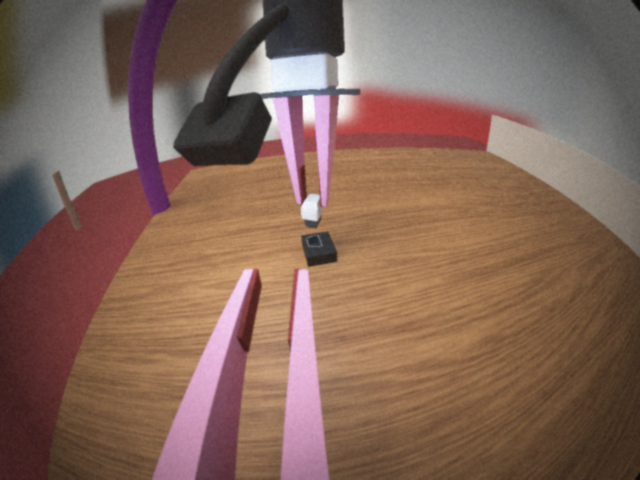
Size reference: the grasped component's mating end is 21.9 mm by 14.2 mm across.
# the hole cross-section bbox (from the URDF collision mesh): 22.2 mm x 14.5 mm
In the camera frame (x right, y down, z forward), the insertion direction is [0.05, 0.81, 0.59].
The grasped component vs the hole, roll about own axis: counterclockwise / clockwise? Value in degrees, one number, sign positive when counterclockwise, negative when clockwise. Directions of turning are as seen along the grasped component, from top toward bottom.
-27.8
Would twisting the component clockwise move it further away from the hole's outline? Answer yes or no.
Yes
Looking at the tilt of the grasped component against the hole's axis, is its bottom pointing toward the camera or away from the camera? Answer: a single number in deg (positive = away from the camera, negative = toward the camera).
+1.3
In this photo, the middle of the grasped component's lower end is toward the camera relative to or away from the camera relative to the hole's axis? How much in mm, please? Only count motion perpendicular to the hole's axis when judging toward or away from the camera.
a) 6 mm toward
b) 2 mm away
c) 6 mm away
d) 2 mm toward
a
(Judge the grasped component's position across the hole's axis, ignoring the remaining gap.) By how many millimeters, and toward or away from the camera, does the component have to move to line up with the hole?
6 mm away from the camera.
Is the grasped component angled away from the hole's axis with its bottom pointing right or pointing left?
left
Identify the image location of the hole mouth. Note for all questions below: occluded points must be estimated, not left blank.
(313, 241)
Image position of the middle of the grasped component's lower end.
(312, 222)
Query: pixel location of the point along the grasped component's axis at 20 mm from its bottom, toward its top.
(313, 207)
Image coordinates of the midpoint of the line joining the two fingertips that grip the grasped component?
(313, 203)
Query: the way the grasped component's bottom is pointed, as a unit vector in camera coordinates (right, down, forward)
[-0.02, 0.80, 0.60]
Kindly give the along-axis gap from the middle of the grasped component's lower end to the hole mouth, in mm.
30
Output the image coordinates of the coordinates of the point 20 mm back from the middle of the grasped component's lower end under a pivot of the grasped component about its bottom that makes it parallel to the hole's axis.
(311, 207)
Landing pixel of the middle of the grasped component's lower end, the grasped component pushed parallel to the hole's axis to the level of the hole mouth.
(314, 244)
